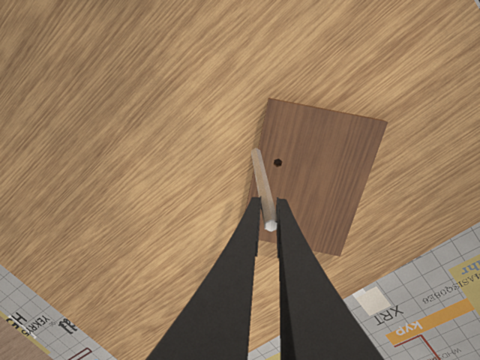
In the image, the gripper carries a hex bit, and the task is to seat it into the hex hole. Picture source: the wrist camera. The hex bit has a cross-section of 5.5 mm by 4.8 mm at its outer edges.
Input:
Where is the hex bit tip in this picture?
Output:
(255, 152)

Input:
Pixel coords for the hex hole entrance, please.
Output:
(277, 162)

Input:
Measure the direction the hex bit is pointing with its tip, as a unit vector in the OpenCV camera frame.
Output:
[-0.03, -0.46, 0.89]

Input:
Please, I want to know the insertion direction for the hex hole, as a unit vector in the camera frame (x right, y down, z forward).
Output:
[0.09, -0.34, 0.94]

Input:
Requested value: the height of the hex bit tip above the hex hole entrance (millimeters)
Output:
13.6

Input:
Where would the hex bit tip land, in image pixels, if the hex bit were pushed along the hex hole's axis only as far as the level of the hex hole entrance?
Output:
(256, 146)

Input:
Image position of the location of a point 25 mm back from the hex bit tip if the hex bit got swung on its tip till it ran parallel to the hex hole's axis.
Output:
(253, 165)

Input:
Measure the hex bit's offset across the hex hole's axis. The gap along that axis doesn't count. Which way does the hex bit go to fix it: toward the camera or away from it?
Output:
Away from the camera, 10.4 mm.

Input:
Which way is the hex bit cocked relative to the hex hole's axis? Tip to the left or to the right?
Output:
left

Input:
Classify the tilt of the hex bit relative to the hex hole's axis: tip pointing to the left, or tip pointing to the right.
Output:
left

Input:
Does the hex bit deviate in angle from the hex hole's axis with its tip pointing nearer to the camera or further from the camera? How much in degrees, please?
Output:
8° nearer

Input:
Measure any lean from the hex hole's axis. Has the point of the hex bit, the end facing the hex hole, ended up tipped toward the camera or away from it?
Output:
Toward the camera
